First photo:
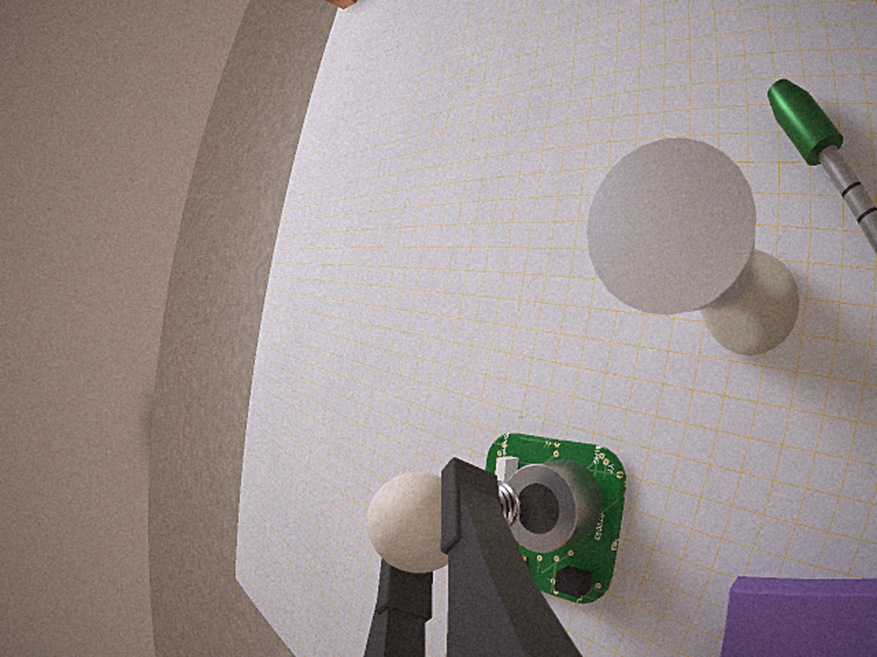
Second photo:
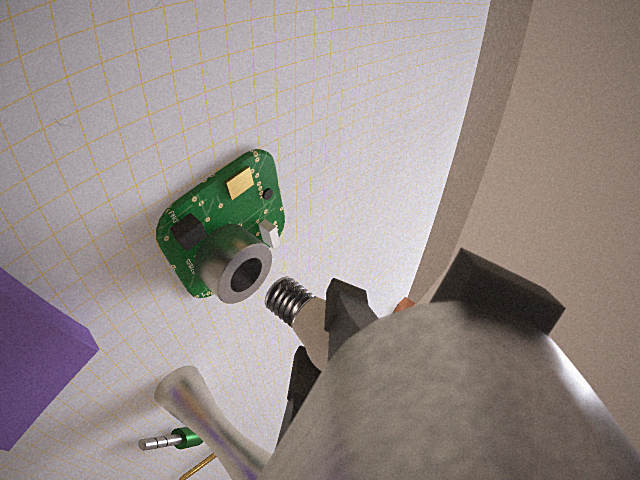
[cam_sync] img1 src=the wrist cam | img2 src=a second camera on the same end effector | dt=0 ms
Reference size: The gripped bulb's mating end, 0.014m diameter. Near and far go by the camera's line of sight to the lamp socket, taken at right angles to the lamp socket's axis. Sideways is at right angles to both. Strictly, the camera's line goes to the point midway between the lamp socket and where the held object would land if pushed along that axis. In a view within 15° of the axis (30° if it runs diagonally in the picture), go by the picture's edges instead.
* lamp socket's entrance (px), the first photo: (537, 509)
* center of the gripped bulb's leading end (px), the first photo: (500, 504)
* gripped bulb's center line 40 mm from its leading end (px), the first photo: (378, 529)
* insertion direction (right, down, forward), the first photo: [0.72, 0.12, 0.69]
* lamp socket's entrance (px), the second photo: (246, 275)
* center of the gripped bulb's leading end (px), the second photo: (278, 291)
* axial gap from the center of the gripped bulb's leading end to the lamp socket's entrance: 12.3 mm
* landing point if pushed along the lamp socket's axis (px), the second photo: (255, 272)
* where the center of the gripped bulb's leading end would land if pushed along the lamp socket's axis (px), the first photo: (528, 498)

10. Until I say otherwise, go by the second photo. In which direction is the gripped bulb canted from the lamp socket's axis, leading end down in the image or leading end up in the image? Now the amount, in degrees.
down, 1 degree

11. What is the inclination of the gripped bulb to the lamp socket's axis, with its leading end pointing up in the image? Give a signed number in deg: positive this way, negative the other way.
-1

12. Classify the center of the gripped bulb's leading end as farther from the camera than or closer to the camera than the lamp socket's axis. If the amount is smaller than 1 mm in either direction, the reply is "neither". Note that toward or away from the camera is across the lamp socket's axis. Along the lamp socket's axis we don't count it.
farther

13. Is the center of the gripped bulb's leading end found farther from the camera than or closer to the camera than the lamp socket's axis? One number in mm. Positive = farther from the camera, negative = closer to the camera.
3.3

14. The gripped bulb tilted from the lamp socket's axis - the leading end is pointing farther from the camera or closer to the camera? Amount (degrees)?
0 degrees

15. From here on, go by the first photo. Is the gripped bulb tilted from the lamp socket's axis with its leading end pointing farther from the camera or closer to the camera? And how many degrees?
closer, 1 degree

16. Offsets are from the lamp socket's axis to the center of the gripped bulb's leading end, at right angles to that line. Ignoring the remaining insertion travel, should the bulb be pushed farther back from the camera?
No.

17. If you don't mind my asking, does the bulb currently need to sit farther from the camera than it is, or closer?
closer
